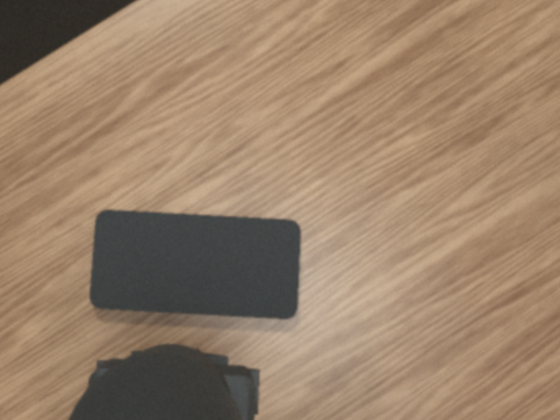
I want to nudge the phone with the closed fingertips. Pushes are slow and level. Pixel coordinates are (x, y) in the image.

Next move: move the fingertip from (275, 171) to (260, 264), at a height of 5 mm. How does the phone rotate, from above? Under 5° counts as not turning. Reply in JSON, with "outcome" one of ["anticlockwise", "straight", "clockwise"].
{"outcome": "clockwise"}
